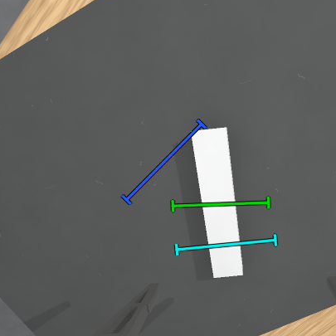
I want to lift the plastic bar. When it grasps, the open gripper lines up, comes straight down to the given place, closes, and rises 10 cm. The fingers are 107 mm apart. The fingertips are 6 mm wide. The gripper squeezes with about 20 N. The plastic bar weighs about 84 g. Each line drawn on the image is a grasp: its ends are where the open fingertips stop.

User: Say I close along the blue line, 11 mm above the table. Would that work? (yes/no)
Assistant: no
